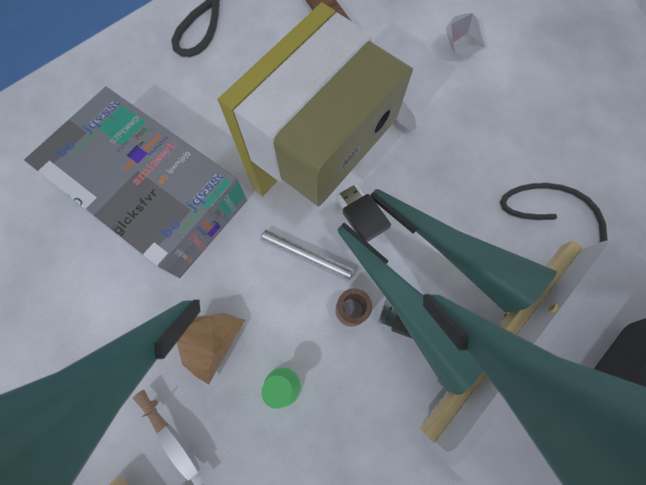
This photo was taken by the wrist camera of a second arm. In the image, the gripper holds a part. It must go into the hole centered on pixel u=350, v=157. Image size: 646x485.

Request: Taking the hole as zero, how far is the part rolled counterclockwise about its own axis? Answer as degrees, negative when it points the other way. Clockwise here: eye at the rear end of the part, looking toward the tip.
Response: 0
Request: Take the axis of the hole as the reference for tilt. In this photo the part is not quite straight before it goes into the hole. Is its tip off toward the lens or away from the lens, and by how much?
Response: Away from the lens, 10°
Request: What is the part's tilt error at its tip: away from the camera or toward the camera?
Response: The tip is off by 10° away from the camera.
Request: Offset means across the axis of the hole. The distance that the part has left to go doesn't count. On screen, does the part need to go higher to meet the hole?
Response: Yes
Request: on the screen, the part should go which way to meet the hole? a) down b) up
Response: b
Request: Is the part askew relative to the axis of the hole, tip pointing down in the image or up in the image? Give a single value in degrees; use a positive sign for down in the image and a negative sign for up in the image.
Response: -16
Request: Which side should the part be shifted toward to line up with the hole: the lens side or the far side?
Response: the lens side
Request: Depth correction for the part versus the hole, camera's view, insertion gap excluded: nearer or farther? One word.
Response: nearer
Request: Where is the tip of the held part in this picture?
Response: (346, 190)
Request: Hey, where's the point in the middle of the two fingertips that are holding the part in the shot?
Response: (357, 209)
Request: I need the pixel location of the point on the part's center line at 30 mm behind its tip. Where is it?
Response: (377, 233)
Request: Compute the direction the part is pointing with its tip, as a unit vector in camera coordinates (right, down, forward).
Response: [-0.54, -0.80, 0.27]
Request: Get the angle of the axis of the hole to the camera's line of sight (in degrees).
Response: 75°
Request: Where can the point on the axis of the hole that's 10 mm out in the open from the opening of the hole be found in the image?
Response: (366, 169)
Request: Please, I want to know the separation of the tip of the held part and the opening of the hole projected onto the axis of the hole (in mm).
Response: 2.3 mm
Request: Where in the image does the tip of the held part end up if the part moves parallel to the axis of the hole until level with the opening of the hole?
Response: (343, 188)
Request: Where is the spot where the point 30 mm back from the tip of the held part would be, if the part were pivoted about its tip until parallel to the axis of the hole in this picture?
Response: (389, 222)
